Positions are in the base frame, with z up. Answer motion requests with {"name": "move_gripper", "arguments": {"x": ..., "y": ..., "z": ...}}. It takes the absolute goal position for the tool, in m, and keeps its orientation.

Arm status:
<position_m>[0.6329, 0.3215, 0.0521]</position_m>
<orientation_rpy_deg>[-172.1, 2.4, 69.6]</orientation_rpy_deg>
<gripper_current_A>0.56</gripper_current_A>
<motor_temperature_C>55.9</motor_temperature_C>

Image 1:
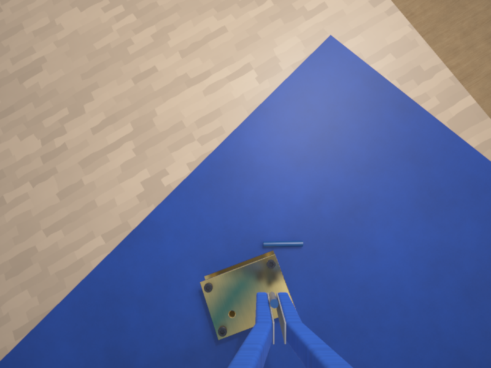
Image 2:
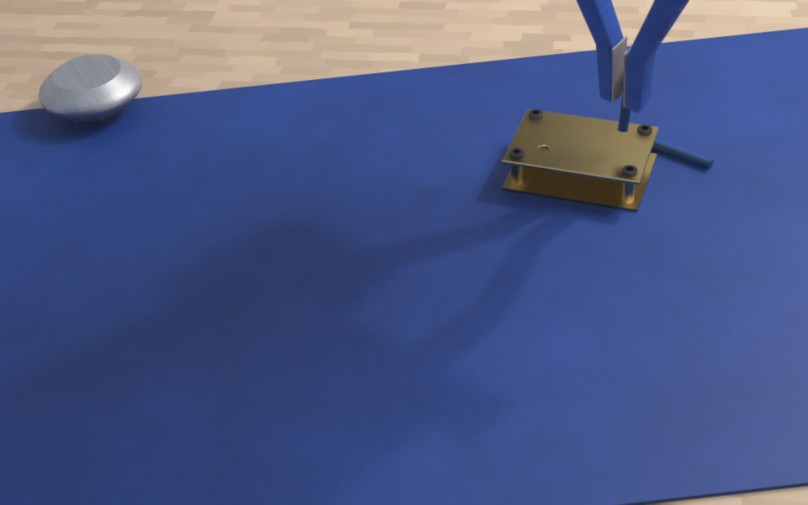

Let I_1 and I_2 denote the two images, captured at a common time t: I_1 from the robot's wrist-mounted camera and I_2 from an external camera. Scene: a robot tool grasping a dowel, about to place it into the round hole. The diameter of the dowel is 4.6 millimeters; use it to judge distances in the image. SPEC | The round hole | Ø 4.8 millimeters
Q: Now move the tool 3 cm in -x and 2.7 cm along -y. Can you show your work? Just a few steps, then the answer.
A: Now at [0.6329, 0.3215, 0.0521]
Move by [-0.0300, -0.0270, 0.0000]
x: 0.6329 - 0.0300 = 0.6029
y: 0.3215 - 0.0270 = 0.2945
z: 0.0521 + 0.0000 = 0.0521
So: {"name": "move_gripper", "arguments": {"x": 0.6029, "y": 0.2945, "z": 0.0521}}
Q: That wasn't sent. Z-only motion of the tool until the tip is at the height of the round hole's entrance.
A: {"name": "move_gripper", "arguments": {"x": 0.6329, "y": 0.3215, "z": 0.0408}}
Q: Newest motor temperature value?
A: 55.9 C
